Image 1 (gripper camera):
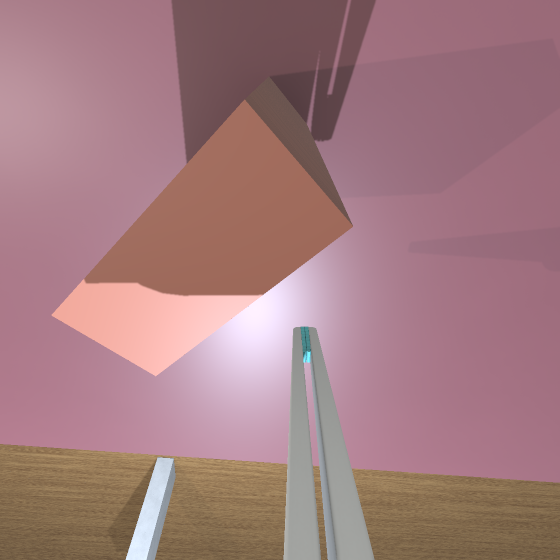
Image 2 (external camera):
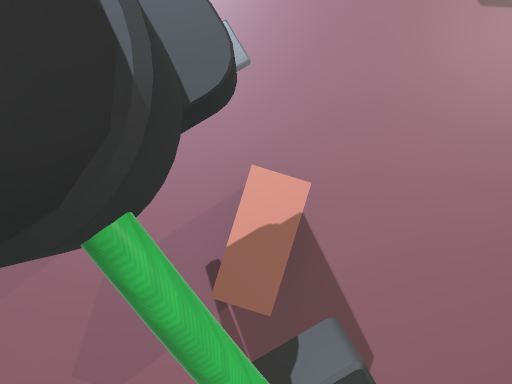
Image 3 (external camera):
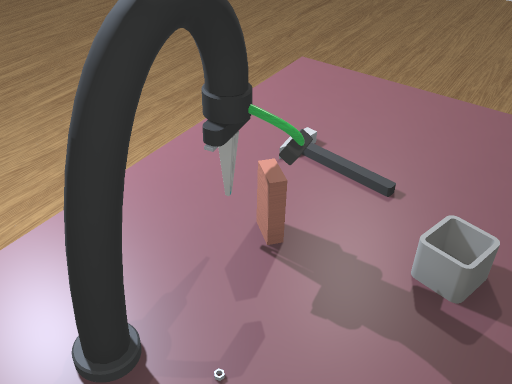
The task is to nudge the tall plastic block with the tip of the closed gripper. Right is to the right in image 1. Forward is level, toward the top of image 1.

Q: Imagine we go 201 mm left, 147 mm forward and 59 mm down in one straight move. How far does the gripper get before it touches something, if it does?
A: About 43 mm
